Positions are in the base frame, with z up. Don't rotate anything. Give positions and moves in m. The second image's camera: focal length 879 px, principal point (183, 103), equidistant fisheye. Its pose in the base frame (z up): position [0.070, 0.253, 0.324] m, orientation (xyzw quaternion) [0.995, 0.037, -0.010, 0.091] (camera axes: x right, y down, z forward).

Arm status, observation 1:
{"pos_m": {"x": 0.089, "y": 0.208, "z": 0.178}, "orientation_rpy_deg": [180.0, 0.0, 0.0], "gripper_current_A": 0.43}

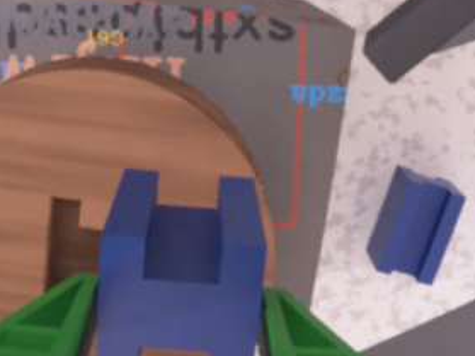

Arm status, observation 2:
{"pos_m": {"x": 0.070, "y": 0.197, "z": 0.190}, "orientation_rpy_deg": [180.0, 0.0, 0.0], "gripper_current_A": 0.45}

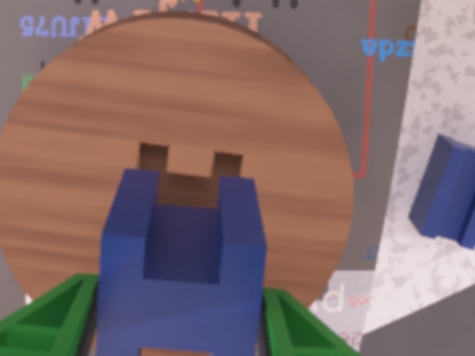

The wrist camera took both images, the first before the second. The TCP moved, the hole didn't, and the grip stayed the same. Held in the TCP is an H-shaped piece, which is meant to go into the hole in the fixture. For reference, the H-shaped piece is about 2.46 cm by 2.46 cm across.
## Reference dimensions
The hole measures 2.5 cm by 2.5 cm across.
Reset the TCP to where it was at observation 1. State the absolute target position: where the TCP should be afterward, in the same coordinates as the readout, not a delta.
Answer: {"x": 0.089, "y": 0.208, "z": 0.178}
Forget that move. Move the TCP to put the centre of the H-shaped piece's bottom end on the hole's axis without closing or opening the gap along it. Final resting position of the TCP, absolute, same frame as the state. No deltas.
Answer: {"x": 0.070, "y": 0.191, "z": 0.190}
